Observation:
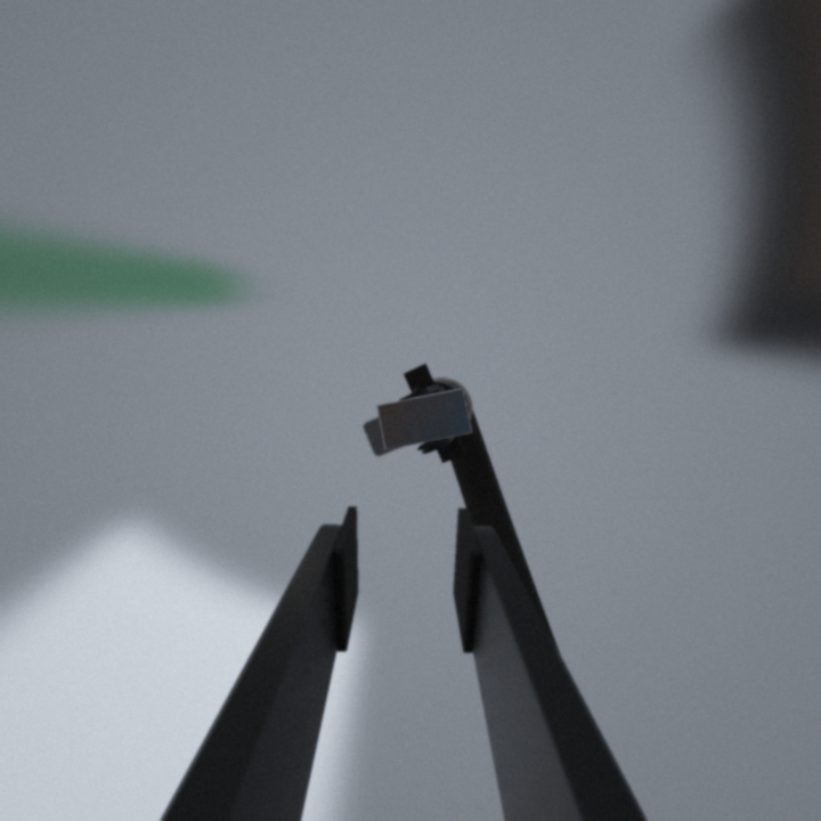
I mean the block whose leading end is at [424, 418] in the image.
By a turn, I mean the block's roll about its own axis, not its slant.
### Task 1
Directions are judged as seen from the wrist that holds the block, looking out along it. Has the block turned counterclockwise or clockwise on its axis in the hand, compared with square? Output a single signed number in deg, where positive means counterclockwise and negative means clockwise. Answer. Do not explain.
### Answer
12
